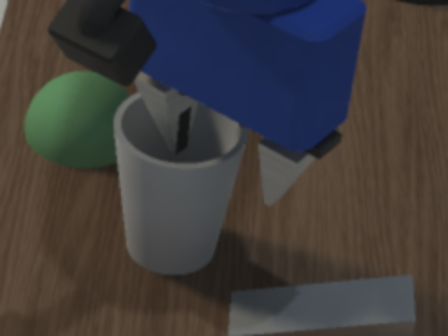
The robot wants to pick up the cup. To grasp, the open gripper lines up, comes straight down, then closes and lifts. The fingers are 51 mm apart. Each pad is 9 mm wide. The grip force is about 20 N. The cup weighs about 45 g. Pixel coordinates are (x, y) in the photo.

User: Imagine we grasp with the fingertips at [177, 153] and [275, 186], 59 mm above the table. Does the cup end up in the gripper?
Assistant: Yes.
